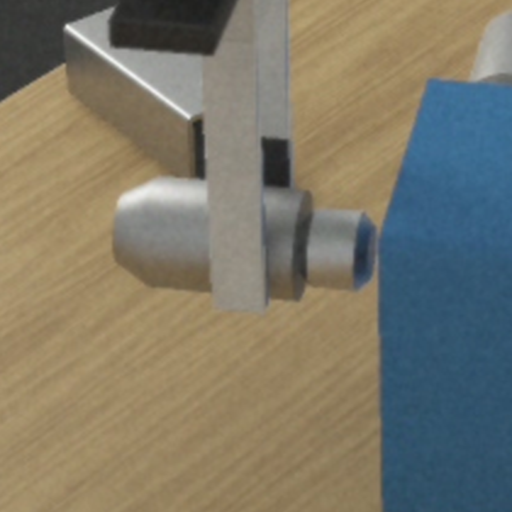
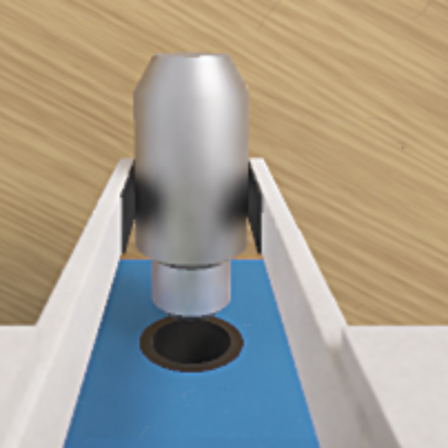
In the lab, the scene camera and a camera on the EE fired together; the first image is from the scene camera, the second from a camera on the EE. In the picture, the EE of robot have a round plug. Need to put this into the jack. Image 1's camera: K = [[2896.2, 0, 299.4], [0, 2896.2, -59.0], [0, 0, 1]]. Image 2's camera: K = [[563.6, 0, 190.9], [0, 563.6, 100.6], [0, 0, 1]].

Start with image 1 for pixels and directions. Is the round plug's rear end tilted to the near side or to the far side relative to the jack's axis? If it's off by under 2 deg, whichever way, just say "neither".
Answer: neither
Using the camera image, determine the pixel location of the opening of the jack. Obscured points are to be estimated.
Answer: (408, 256)
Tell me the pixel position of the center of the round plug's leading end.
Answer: (372, 252)
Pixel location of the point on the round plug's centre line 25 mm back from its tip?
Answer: (249, 240)
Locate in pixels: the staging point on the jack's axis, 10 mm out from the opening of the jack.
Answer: (359, 251)
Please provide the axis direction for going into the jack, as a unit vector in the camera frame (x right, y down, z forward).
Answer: [0.98, 0.08, -0.19]
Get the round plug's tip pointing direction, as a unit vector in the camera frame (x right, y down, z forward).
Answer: [0.98, 0.08, -0.19]
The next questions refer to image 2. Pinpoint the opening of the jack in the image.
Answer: (191, 340)
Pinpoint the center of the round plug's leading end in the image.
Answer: (191, 306)
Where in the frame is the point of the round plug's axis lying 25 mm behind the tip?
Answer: (191, 188)
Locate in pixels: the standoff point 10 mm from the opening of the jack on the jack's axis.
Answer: (191, 294)
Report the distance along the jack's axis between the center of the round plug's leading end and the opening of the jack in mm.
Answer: 7.4 mm
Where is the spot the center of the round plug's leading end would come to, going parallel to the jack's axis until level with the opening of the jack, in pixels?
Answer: (191, 340)
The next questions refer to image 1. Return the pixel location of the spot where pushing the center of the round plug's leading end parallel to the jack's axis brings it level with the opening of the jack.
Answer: (408, 256)
